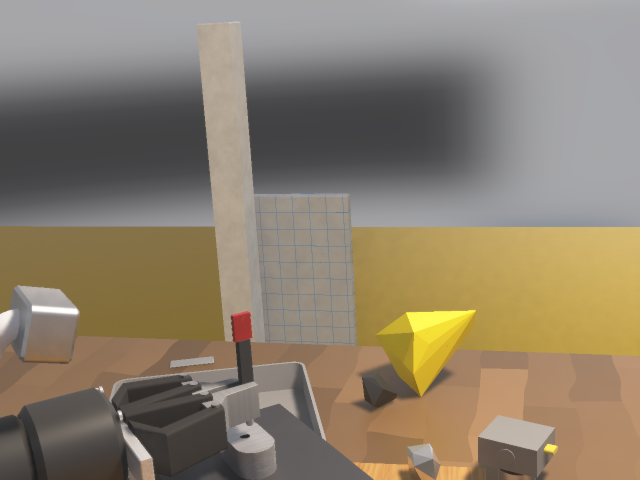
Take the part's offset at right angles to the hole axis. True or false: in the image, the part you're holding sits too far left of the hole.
False
